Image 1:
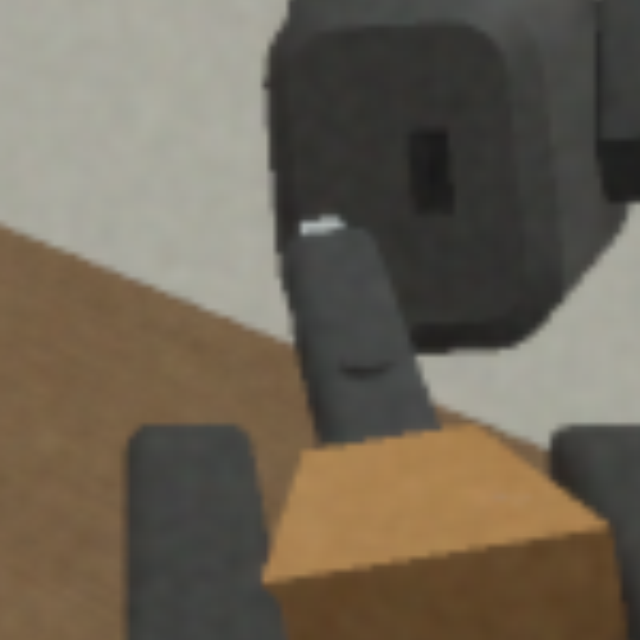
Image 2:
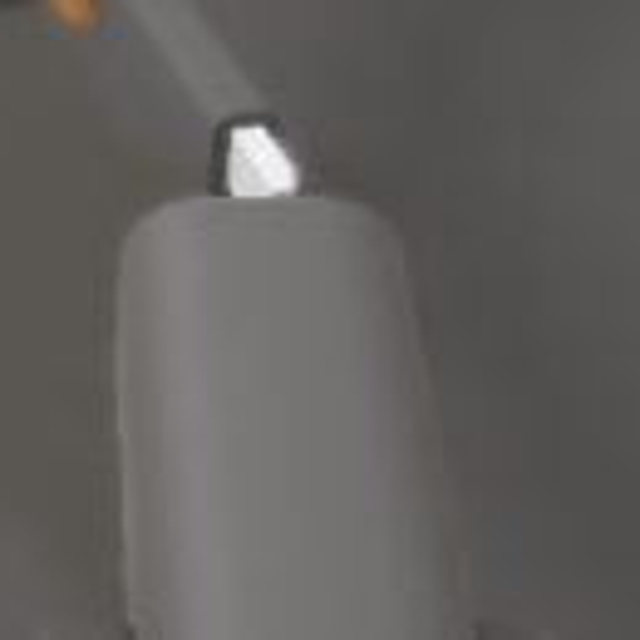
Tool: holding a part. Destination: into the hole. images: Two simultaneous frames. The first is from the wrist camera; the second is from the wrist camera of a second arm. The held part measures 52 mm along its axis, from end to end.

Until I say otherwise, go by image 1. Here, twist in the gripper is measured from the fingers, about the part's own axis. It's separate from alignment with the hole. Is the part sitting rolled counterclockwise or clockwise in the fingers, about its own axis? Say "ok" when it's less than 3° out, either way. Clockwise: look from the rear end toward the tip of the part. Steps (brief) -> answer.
Across its tip, its midline runs from (308, 256) to (338, 251)
Square in the fingers, that would run from (308, 254) to (338, 254)
So it's rolled about 9° counterclockwise
Answer: counterclockwise

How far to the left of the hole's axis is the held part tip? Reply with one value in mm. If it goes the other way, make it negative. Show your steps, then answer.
Tip at (323, 254), hole at (430, 173)
Gap along the axis ≈ 9.4 mm
Pushed straight in, it lands at (356, 234)
Its miss has a component of 75.6 px left
Scale that way ≈ 16.85 px/mm
Offset = 75.6 / 16.85 = 4.5 mm
Answer: +4.5

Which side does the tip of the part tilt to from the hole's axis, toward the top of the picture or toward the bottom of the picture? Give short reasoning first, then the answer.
Tip at (323, 254)
30 mm back along its center line: (390, 485)
If it were straight, that would be at (186, 338)
The difference has a component of 144.6 px toward the bottom of the picture
At about 23.8 px/mm, that's 144.6 / 23.8 = 6.1 mm
Its rear end leans asin(6.1 / 30) = 12° that way, so its tip points toward the top of the picture
Answer: up

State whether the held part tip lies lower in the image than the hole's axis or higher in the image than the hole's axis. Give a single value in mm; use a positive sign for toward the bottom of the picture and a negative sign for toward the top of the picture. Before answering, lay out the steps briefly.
Tip at (323, 254), hole at (430, 173)
Gap along the axis ≈ 9.4 mm
Pushed straight in, it lands at (356, 234)
Its miss has a component of 62.5 px toward the bottom of the picture
Scale that way ≈ 17.72 px/mm
Offset = 62.5 / 17.72 = 3.5 mm
Answer: +3.5
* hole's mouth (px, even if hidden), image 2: (227, 289)
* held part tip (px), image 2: (282, 210)
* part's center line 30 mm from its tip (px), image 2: (136, 1)
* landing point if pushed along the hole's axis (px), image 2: (297, 322)
